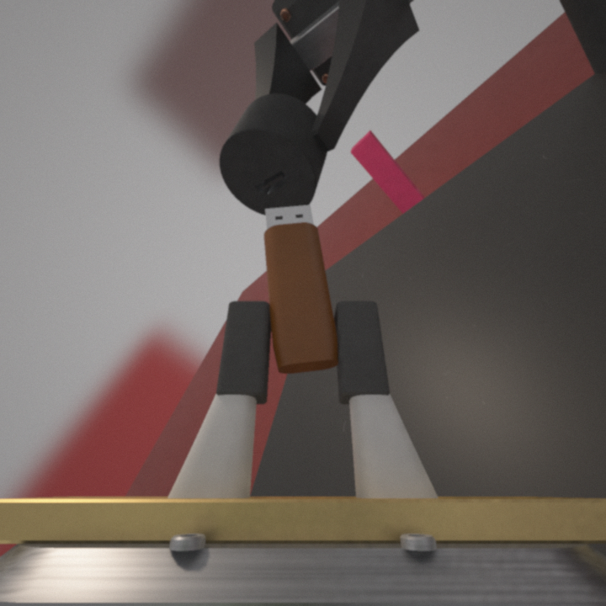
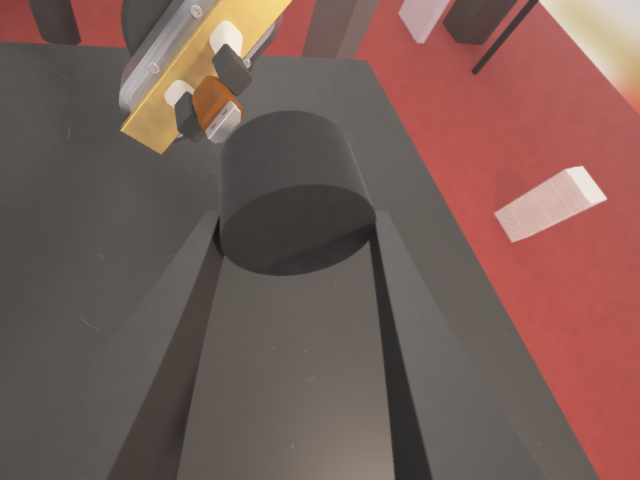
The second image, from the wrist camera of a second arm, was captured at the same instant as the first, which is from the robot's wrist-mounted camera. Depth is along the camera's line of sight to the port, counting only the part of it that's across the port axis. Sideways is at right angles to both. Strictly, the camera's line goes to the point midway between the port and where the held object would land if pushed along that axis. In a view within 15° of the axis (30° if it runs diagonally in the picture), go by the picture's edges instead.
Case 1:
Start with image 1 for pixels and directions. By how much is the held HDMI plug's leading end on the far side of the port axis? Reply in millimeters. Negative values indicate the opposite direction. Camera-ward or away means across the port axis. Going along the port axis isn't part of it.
-15

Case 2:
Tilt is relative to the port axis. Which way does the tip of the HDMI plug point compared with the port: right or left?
Left

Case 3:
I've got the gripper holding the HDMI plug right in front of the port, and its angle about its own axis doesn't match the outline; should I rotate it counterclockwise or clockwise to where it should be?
Rotate it 38° counterclockwise.

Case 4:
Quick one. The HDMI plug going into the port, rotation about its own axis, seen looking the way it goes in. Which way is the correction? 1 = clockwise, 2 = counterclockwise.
2

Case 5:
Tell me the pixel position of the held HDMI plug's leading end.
[288, 211]

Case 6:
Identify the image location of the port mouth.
[271, 184]

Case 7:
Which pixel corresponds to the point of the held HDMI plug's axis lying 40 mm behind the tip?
[303, 329]

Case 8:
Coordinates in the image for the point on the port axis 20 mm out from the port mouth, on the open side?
[256, 219]

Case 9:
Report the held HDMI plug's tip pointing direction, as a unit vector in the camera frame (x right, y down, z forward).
[-0.12, -0.89, 0.44]

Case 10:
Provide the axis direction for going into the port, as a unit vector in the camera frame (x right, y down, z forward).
[0.22, -0.82, 0.52]

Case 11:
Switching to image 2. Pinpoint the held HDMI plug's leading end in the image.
[226, 127]

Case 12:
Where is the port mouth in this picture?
[287, 175]

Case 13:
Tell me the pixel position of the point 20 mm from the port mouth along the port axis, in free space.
[279, 133]

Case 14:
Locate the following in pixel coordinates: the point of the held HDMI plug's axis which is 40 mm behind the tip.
[211, 97]

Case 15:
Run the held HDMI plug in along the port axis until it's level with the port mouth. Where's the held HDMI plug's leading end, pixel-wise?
[229, 181]

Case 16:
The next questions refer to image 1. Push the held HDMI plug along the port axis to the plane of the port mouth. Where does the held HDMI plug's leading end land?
[305, 164]

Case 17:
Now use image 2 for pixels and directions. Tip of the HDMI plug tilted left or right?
Right

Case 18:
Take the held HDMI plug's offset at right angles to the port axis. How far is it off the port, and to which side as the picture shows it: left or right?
17 mm to the left

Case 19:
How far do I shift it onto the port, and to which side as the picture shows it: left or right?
17 mm to the right
